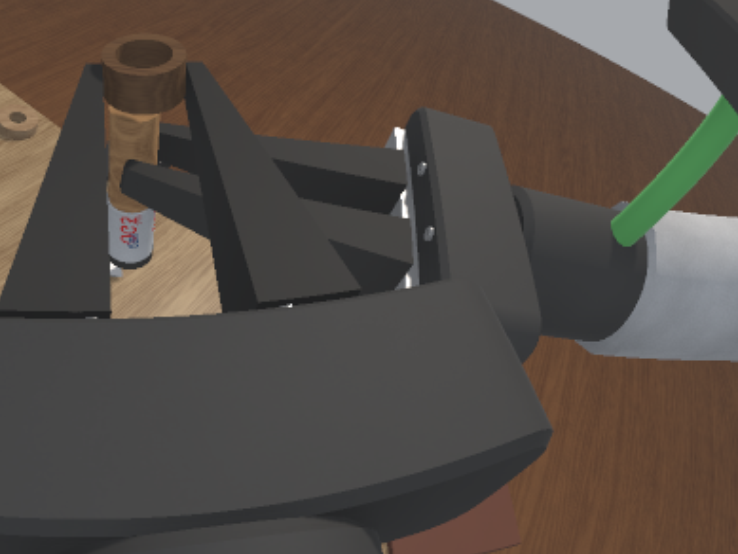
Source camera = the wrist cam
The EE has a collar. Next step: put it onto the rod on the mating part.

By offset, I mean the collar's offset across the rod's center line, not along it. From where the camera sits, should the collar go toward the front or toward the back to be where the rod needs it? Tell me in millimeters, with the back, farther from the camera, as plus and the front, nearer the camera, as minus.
+7.4 mm

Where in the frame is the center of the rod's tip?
(134, 106)

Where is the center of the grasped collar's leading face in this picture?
(144, 92)

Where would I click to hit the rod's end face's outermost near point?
(134, 122)

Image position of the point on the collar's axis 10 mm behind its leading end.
(144, 65)

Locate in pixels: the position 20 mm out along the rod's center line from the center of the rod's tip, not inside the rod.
(136, 57)

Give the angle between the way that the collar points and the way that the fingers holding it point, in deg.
91.7

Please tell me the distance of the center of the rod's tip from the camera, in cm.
21.2 cm

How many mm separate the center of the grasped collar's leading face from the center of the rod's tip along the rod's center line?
11.6 mm

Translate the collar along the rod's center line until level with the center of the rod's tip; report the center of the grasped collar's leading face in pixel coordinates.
(143, 120)

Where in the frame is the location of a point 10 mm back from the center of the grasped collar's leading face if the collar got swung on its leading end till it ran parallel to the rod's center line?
(145, 66)
